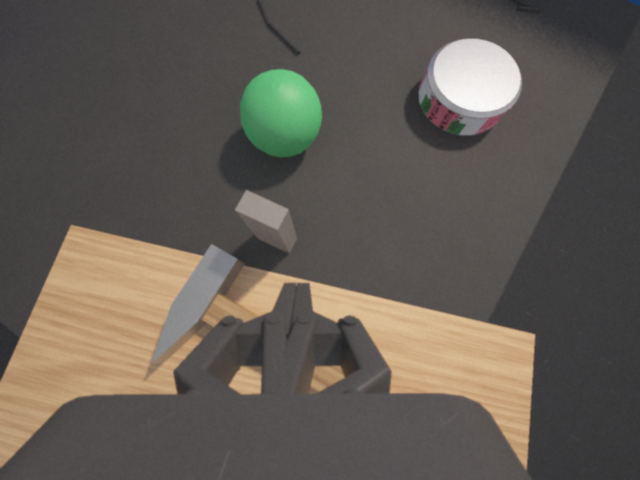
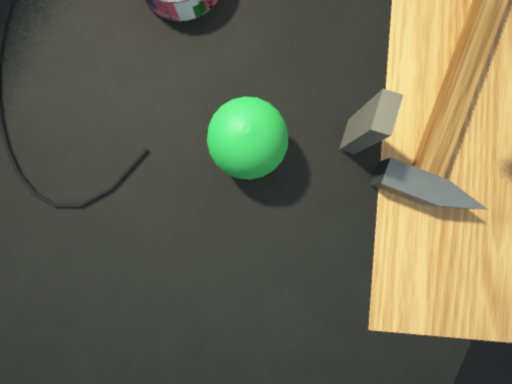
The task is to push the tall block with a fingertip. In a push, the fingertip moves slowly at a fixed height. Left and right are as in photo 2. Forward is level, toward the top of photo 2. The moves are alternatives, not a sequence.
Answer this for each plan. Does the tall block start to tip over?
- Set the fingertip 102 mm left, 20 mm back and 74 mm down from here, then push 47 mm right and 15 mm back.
Yes.
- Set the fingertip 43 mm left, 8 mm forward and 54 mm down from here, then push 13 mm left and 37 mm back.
Yes.
